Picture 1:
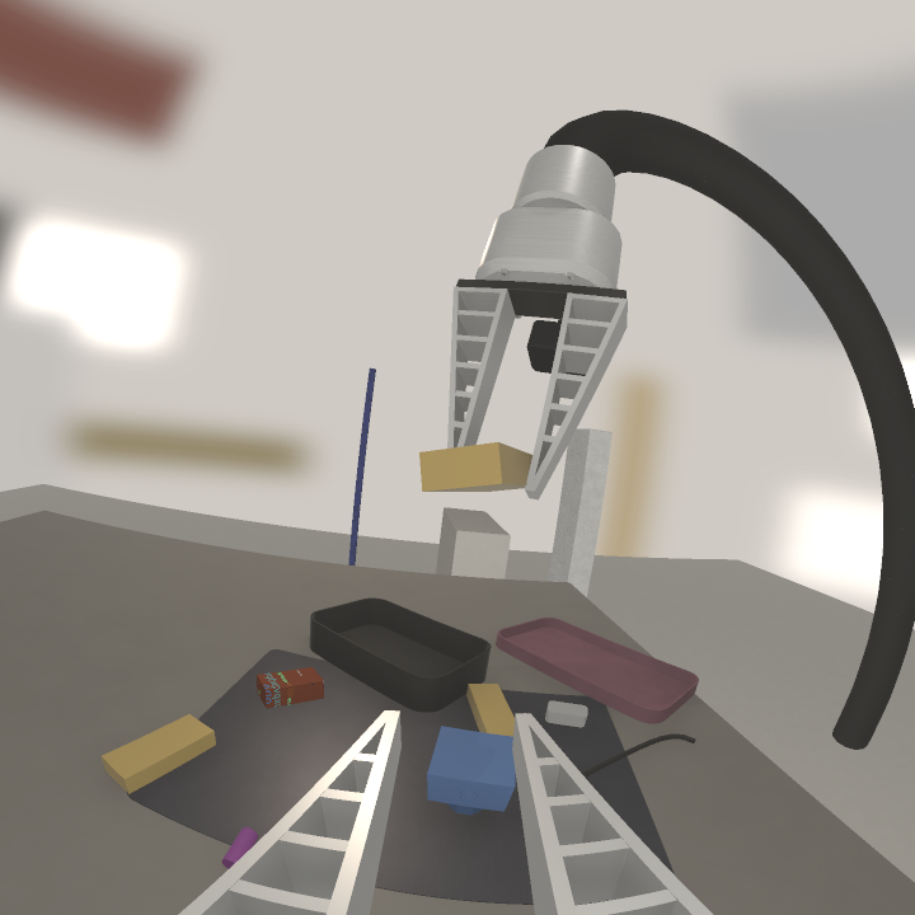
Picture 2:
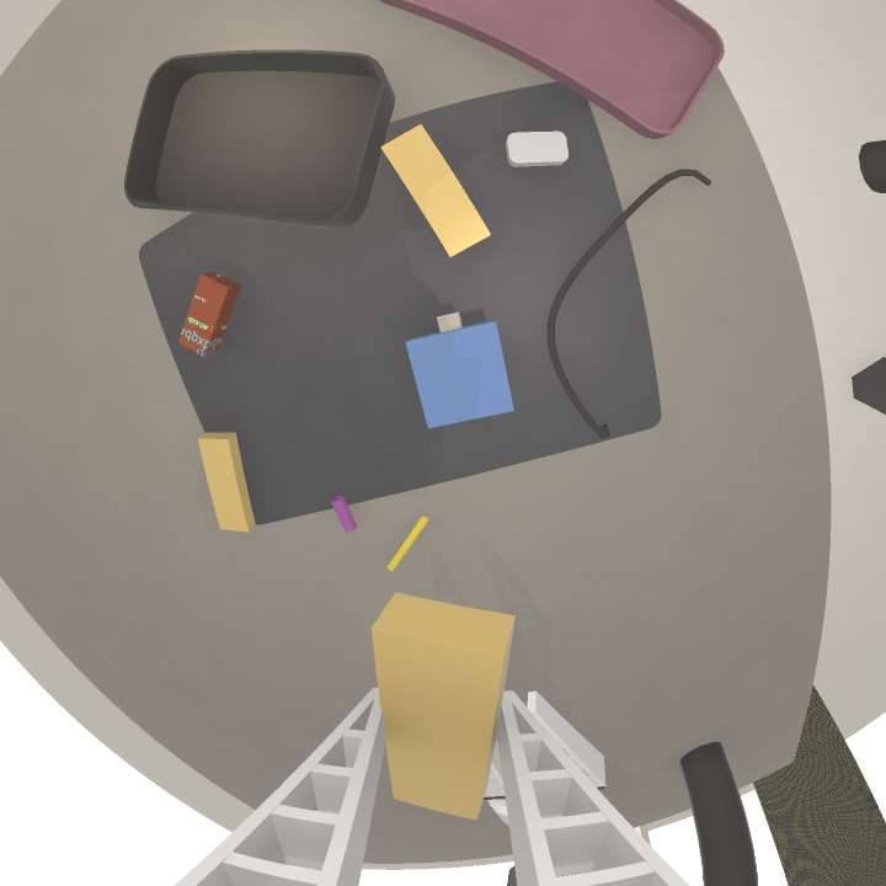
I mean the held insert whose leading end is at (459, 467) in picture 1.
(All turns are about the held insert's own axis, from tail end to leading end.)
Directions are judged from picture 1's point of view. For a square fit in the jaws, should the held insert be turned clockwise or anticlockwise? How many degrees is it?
clockwise, 16.1°
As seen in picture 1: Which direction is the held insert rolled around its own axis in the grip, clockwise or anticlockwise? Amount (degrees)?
anticlockwise, 16.1°
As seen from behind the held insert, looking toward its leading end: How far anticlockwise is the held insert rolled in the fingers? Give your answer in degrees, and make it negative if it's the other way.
-16.1
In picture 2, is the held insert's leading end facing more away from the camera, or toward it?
away
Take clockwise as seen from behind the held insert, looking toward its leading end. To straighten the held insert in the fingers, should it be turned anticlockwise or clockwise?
anticlockwise
